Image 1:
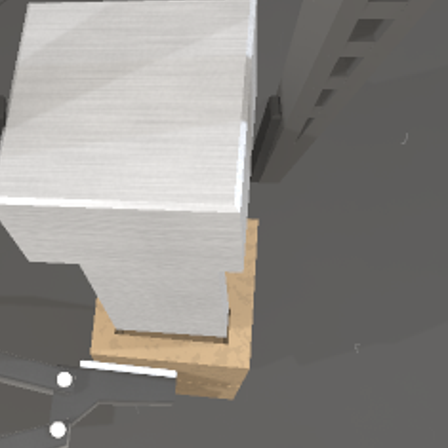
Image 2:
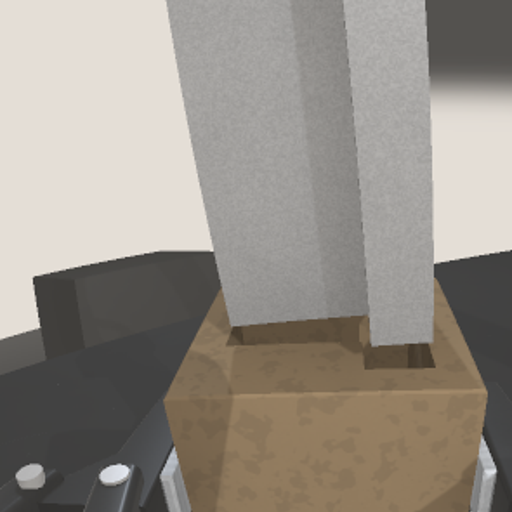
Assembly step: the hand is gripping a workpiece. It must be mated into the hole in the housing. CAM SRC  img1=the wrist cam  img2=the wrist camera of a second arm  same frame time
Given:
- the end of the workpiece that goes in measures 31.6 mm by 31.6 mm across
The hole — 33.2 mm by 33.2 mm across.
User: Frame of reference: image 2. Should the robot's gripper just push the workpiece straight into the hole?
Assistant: No. Swing the workpiece's tail end 4° right and 6° away from the camera, pivoting on its tip. Then guide it straight in.
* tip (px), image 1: (175, 281)
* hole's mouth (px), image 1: (175, 285)
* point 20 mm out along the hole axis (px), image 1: (176, 264)
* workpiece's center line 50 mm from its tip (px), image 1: (154, 205)
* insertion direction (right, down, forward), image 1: [0.08, 0.30, 0.95]
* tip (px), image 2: (327, 298)
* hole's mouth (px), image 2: (326, 323)
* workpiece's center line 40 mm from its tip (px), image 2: (299, 59)
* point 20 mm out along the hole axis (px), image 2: (322, 211)
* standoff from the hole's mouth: 4.7 mm
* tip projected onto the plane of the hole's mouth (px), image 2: (328, 323)
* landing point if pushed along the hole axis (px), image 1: (175, 286)
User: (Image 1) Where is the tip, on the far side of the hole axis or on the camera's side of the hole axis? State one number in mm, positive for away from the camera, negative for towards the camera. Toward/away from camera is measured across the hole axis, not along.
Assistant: -0.3
